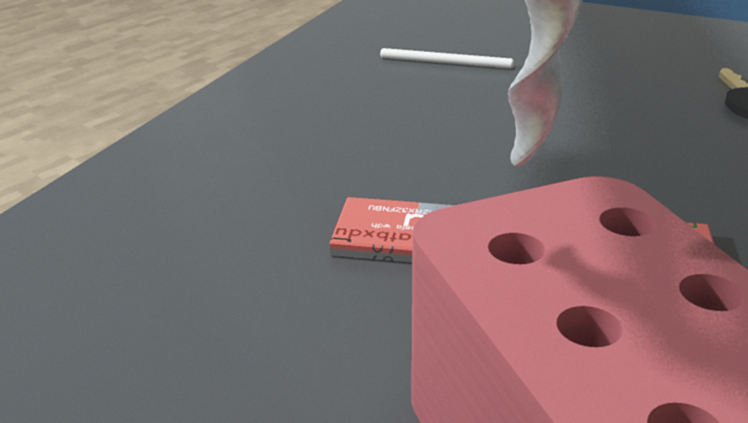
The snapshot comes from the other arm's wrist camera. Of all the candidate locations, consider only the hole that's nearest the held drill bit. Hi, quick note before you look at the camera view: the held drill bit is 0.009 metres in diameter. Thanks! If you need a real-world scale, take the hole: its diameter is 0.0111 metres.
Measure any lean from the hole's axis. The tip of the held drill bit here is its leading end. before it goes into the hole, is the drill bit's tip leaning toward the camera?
no
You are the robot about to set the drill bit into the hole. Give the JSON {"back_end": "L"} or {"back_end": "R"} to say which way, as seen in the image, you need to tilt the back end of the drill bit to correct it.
{"back_end": "L"}
